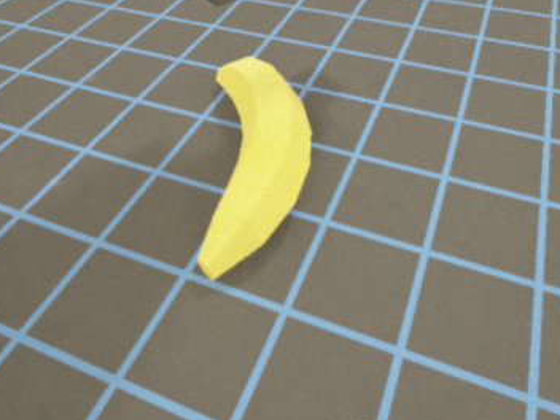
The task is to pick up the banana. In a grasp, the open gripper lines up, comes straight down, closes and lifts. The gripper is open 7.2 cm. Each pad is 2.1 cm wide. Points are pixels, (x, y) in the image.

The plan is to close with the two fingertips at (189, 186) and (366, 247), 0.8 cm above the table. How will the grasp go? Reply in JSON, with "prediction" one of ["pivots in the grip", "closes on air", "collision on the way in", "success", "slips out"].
{"prediction": "success"}
